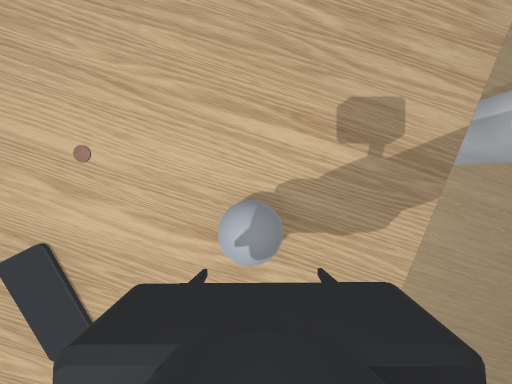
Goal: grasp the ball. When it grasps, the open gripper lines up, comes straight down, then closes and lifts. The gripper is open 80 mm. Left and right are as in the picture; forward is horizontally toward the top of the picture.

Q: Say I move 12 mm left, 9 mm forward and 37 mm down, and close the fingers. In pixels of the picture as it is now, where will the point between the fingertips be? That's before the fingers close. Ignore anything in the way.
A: (248, 242)

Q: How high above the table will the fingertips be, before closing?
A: 73 mm

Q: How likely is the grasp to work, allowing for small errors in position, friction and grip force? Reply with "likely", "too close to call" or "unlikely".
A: unlikely
